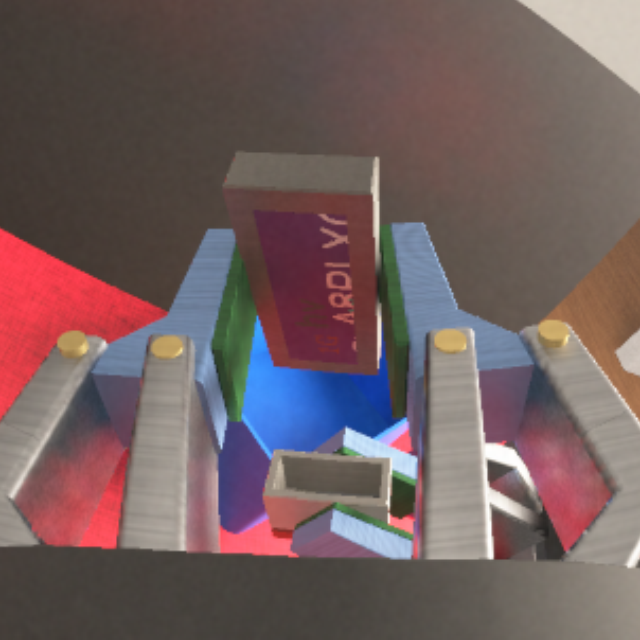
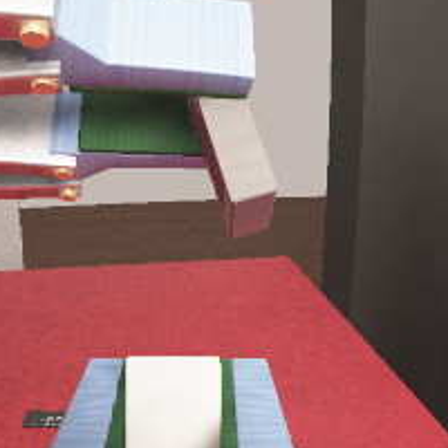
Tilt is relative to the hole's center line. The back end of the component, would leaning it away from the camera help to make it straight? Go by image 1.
Yes
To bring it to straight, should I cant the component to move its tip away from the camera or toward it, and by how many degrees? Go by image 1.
Tip toward the camera, 16°
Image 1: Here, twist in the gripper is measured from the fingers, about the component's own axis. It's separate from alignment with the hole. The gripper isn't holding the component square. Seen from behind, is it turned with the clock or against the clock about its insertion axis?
It's turned with the clock.
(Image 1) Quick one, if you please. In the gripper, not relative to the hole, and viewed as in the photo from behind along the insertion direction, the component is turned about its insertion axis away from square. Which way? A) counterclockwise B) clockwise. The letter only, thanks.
B
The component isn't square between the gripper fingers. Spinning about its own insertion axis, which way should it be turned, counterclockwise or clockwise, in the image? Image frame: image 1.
counterclockwise
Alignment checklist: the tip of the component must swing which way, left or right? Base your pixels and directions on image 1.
left
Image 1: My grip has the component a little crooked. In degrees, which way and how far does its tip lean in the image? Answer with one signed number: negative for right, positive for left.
-3°
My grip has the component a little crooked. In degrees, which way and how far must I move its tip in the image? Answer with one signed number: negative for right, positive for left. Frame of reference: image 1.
3°
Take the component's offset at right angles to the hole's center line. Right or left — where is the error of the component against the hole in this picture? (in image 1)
Right
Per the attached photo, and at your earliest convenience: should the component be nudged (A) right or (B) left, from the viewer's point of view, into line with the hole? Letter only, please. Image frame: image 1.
B
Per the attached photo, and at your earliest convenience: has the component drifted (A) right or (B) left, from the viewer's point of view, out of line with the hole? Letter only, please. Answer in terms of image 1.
A
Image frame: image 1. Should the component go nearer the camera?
Yes
